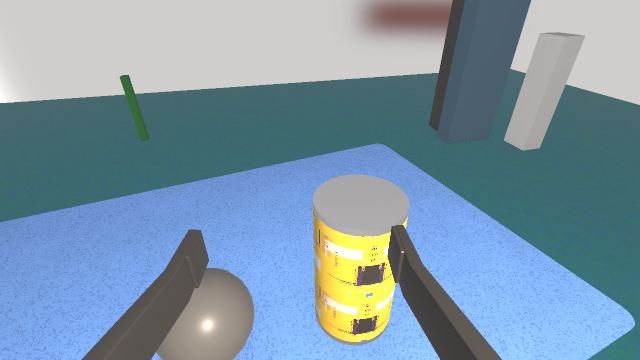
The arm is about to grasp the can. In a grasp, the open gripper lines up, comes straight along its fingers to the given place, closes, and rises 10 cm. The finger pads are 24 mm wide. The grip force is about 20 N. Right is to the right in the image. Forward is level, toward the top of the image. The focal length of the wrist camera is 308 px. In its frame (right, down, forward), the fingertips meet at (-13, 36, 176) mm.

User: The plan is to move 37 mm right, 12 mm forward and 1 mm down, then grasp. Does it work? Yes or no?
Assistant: No

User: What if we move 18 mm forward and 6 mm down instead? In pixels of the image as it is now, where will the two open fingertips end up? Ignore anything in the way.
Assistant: (216, 231) and (382, 227)
